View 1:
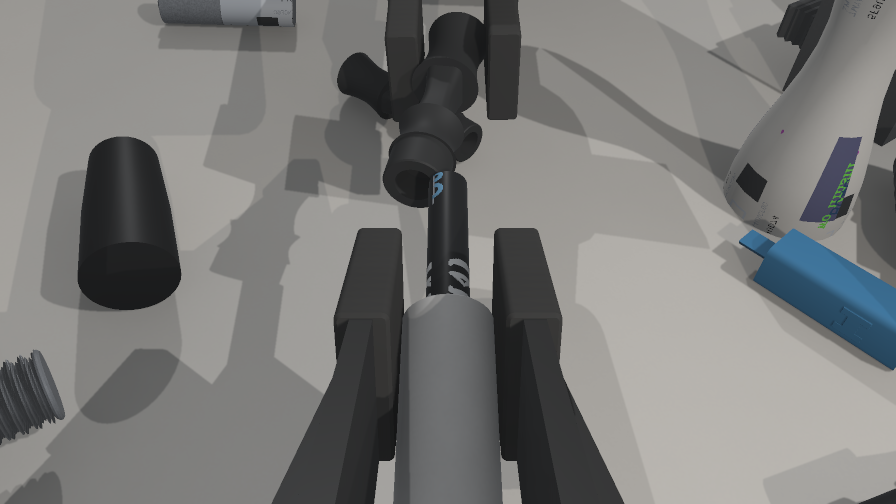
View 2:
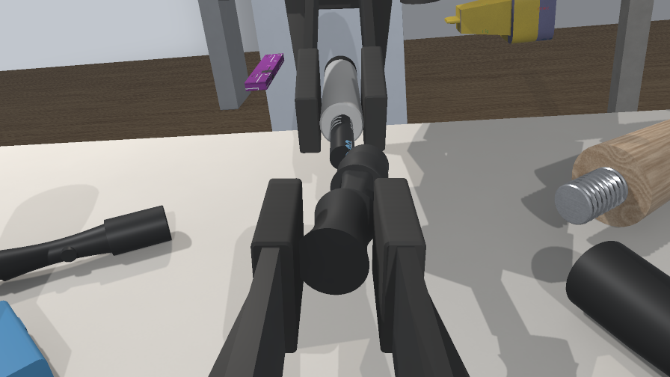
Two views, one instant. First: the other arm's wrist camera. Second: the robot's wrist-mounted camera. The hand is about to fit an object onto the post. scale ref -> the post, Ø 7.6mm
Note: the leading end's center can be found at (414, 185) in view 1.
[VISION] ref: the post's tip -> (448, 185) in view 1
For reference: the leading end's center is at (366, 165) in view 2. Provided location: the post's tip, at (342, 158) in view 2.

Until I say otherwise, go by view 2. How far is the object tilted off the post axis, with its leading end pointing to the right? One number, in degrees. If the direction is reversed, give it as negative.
10.3
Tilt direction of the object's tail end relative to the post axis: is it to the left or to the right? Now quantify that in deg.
10.3° left
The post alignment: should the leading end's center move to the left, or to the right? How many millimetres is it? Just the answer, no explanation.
6.7 mm left
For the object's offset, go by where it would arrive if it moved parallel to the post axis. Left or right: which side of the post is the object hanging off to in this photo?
right
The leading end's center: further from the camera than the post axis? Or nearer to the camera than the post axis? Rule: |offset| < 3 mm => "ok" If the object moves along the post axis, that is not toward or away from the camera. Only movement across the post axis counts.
ok
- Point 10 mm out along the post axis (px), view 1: (448, 152)
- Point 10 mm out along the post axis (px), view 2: (342, 170)
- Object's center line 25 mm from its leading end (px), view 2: (353, 201)
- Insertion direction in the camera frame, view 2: [0.00, -0.40, 0.92]
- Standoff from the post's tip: 1.9 mm
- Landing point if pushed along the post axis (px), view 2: (365, 163)
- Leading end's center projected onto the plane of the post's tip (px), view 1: (413, 191)
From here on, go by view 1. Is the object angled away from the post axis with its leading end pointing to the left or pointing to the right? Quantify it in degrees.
10.3° left
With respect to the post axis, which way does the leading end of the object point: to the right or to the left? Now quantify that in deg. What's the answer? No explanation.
10.3° left
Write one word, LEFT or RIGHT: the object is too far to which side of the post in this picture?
LEFT
